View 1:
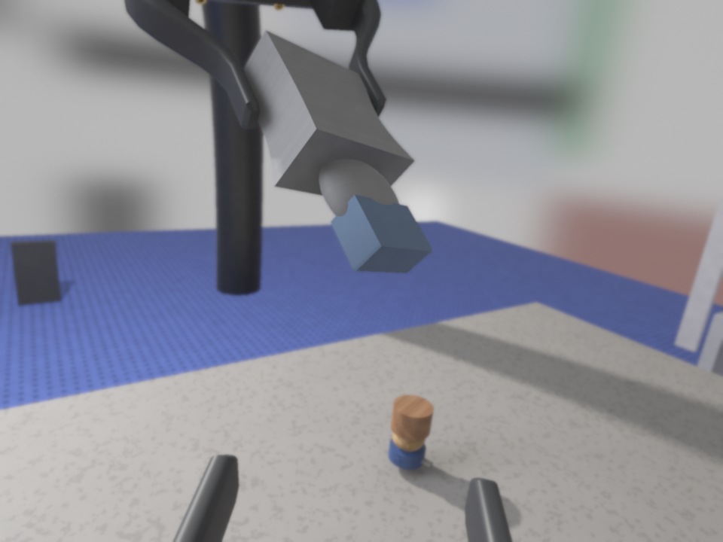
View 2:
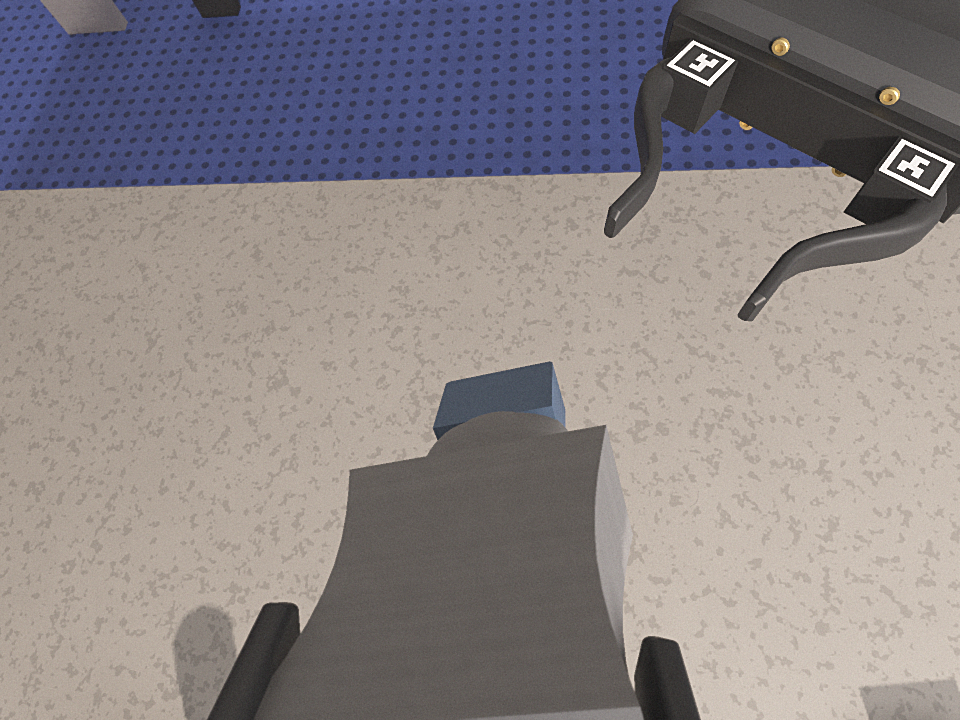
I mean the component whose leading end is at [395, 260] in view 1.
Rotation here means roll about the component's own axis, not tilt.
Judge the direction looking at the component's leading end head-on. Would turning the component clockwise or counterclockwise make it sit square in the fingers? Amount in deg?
20° counterclockwise
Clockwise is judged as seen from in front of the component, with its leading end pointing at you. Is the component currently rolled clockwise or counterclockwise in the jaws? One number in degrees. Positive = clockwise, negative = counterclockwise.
20
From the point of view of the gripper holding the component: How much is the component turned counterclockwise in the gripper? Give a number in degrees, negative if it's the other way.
20
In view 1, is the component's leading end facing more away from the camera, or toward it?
toward
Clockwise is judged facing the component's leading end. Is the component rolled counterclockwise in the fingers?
no
